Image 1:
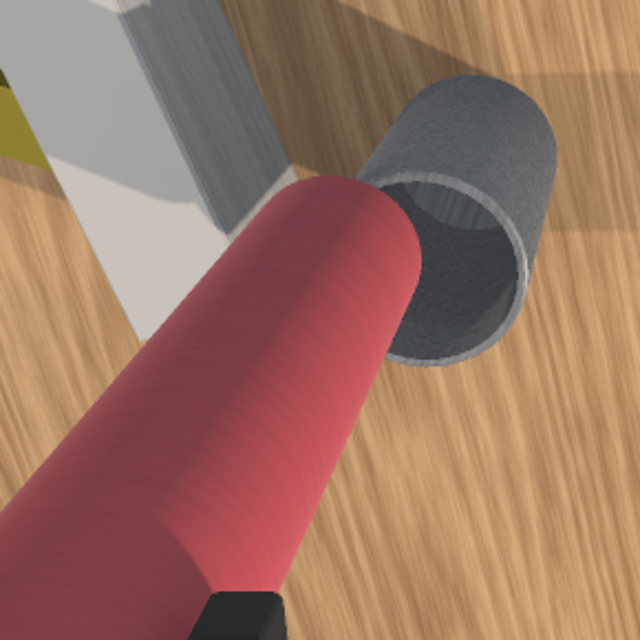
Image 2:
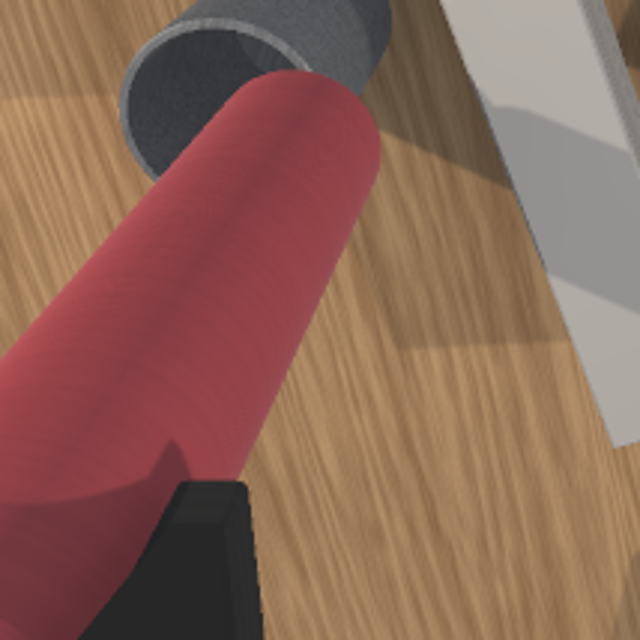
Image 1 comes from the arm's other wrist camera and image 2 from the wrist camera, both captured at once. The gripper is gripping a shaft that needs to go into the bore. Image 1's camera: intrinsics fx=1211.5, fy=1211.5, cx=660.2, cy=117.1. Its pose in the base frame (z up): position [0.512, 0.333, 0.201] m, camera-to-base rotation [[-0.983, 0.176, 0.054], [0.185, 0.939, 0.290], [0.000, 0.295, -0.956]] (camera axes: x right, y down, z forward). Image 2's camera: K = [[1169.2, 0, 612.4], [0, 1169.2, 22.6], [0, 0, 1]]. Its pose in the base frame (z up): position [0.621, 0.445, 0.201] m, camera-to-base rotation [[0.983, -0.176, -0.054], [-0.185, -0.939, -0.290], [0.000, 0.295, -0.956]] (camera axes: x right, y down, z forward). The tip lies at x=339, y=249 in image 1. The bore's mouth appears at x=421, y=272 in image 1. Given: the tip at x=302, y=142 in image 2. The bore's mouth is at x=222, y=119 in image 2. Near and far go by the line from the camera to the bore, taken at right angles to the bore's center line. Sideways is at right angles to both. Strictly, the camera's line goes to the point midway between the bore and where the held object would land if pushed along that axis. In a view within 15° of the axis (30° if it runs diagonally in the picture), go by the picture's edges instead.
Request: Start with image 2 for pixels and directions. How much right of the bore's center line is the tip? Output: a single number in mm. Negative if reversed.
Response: 10.8
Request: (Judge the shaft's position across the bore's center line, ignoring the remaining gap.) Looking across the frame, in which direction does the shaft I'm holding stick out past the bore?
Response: To the right.
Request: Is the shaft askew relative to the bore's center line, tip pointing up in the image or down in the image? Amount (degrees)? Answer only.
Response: 0 degrees
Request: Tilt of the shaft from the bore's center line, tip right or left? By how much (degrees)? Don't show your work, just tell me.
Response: 0 degrees
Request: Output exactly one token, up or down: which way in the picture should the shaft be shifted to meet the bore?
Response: up
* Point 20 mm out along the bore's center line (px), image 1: x=389, y=341
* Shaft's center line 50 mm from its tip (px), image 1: x=207, y=458
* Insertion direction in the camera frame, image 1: [0.00, -0.29, 0.96]
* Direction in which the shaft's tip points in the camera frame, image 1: [0.00, -0.29, 0.96]
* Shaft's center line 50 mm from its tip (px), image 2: x=174, y=340
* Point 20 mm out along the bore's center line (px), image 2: x=171, y=179
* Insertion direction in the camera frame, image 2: [0.00, -0.29, 0.96]
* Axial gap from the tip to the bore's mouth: 0.1 mm
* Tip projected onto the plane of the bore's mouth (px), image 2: x=302, y=141
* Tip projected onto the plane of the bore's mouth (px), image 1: x=339, y=249
